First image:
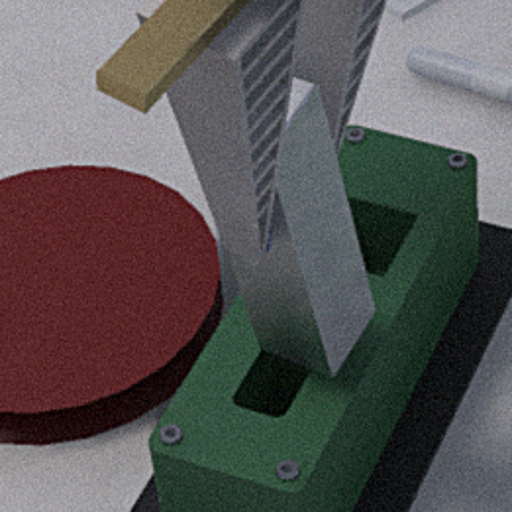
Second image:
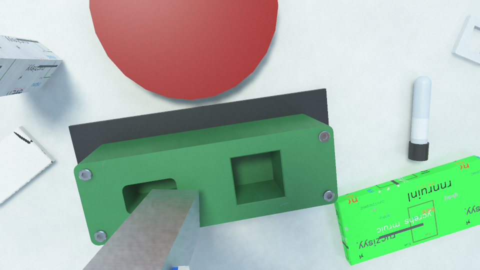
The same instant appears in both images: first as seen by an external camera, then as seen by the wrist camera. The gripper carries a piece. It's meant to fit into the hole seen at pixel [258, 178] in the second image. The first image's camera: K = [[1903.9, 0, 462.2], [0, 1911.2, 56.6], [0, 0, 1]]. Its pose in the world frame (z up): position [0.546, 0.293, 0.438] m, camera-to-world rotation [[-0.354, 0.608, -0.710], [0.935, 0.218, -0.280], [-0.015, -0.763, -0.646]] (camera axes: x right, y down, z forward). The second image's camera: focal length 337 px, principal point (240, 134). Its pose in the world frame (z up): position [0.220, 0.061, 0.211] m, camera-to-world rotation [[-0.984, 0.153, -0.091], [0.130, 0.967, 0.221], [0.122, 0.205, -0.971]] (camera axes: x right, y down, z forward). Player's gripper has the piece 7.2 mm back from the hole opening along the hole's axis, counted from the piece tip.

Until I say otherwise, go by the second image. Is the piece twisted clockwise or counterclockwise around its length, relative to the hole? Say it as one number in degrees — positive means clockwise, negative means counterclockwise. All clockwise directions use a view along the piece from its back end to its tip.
8
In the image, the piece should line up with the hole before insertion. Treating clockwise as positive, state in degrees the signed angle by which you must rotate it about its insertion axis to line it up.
-8°
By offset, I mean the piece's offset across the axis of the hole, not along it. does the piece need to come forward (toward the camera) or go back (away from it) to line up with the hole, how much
forward, 7 mm
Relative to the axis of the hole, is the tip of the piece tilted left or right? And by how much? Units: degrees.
Right, 9°
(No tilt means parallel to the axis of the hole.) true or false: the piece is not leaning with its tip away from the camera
false
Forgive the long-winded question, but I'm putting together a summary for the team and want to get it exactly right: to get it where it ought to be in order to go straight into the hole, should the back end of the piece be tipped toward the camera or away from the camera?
Away
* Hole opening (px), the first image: (359, 233)
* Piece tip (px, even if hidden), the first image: (318, 330)
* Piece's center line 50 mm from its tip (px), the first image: (285, 218)
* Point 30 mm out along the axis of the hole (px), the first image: (354, 156)
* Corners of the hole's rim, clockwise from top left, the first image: (336, 192), (418, 213), (383, 275), (299, 252)
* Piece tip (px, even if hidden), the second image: (176, 210)
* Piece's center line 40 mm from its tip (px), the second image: (152, 254)
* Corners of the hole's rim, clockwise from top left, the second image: (230, 158), (280, 150), (285, 197), (237, 205)
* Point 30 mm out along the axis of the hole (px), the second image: (270, 200)
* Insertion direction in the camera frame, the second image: [-0.12, -0.21, 0.97]
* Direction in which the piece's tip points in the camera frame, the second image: [0.04, -0.19, 0.98]
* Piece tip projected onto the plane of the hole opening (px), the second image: (177, 205)
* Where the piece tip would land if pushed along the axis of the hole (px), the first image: (320, 348)
